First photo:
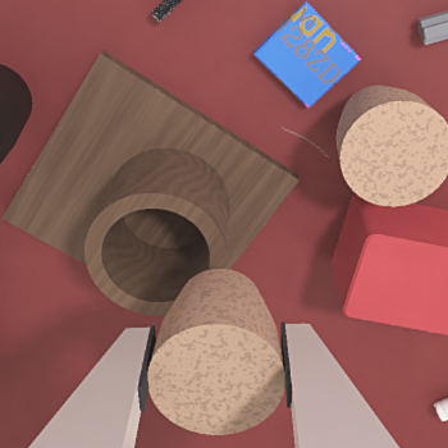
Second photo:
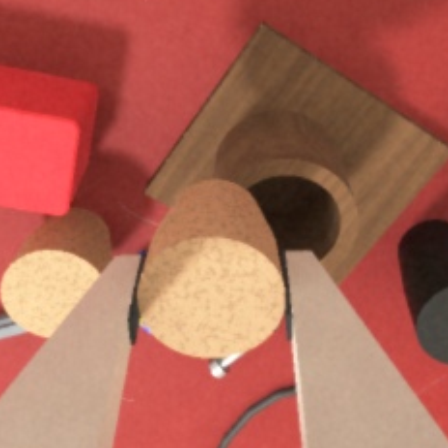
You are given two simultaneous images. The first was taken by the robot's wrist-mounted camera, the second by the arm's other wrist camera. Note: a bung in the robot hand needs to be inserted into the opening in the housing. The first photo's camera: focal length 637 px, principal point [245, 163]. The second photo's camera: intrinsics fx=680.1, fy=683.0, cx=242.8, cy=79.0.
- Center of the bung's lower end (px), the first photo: [220, 304]
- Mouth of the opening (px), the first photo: [155, 256]
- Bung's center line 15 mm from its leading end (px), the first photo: [218, 339]
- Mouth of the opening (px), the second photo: [285, 225]
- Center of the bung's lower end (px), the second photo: [215, 218]
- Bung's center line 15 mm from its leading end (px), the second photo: [213, 255]
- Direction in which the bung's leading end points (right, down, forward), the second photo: [-0.01, -0.37, 0.93]
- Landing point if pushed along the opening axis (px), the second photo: [216, 197]
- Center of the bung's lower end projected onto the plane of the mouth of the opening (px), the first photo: [221, 283]
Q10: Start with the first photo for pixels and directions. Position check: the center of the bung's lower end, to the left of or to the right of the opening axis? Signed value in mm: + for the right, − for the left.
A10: 19.1
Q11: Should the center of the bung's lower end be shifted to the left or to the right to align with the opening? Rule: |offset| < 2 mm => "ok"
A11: Left
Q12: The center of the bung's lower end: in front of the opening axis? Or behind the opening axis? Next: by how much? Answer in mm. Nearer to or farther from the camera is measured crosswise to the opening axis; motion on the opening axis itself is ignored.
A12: 5.4 mm behind
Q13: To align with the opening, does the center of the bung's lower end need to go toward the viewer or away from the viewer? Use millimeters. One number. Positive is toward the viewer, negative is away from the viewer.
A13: 5.4
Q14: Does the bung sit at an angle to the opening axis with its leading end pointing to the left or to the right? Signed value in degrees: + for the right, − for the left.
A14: 0
